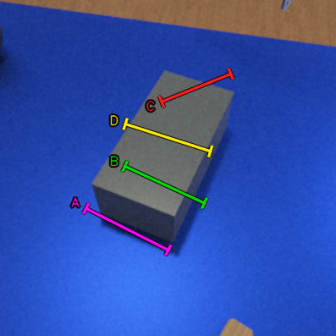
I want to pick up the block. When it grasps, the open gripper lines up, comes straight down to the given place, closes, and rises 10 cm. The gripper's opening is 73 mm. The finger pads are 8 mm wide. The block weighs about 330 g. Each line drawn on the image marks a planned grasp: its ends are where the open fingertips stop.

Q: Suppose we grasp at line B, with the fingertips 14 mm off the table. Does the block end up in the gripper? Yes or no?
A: No
